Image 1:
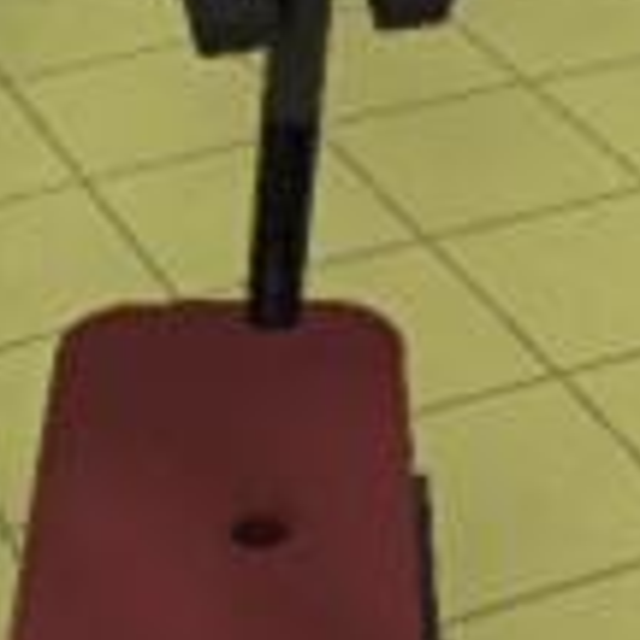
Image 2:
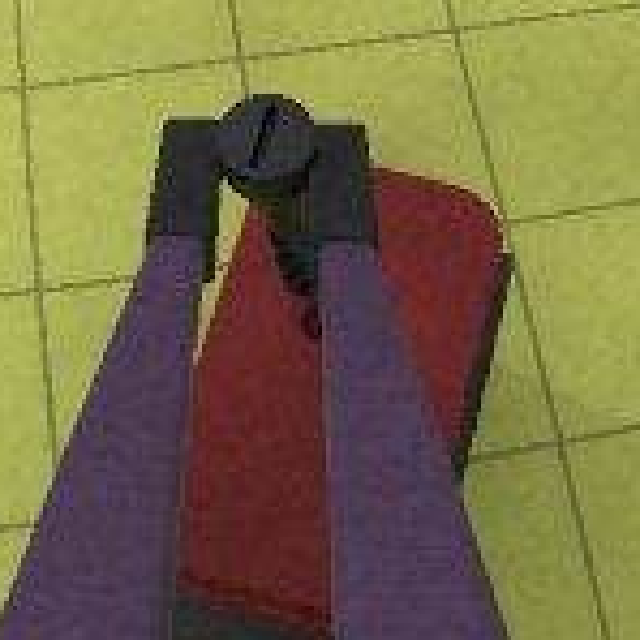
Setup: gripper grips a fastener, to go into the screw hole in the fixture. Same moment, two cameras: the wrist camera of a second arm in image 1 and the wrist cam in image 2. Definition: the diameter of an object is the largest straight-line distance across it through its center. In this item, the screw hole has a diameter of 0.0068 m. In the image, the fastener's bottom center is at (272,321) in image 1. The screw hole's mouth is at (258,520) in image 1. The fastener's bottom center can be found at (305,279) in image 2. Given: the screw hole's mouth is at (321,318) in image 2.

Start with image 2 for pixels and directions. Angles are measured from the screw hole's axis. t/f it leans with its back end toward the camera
true
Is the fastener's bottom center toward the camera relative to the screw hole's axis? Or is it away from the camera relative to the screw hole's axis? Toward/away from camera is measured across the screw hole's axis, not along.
toward
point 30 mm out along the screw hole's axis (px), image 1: (249,282)
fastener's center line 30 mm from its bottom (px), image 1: (297,48)
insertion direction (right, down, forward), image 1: [0.01, 0.70, 0.71]
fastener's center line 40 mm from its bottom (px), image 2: (270,157)
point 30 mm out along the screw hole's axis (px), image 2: (326,239)
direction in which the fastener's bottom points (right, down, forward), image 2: [0.09, 0.52, 0.85]
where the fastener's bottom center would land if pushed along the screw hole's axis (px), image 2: (303,336)
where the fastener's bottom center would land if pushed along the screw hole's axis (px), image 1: (277,499)
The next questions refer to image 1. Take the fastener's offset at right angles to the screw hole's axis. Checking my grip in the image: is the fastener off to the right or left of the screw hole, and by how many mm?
Right, 2.1 mm
